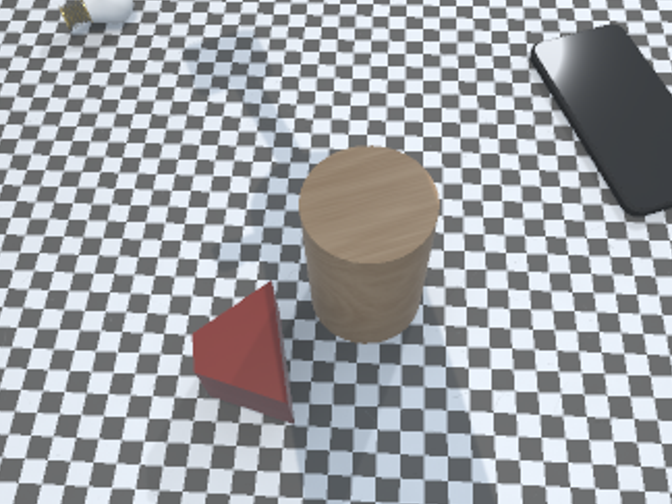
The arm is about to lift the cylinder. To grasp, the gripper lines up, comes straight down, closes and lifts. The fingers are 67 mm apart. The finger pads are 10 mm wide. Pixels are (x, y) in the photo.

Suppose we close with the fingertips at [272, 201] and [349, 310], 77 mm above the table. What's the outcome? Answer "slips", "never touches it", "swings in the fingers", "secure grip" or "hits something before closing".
slips
